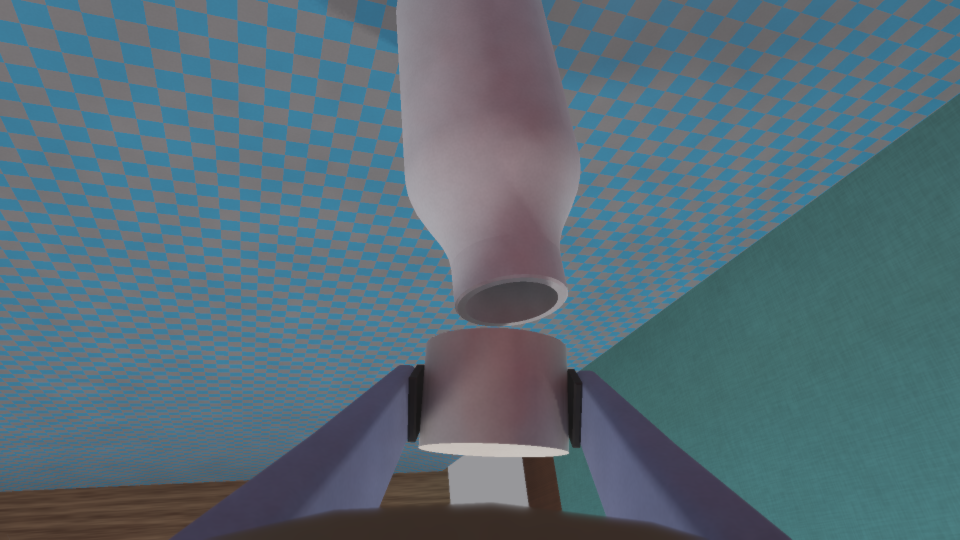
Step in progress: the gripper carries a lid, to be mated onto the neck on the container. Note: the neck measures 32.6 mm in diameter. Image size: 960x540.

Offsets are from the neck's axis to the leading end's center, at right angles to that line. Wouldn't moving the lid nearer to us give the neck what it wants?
Yes
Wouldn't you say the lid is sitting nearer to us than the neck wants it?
No
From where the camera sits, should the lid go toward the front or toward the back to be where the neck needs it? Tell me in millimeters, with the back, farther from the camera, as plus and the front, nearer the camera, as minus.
-1 mm
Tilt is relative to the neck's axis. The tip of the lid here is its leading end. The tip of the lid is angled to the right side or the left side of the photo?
It is angled to the right side.
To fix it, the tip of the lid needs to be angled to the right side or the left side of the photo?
It needs to be angled to the left side.
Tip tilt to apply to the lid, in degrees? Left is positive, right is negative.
+9°
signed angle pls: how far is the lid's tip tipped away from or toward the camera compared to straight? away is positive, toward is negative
-6°
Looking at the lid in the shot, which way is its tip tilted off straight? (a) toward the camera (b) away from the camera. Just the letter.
a
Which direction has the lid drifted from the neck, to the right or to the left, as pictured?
It has drifted to the left.
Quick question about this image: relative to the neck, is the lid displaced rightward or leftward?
It's displaced leftward.
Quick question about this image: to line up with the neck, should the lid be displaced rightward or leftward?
It should be displaced rightward.
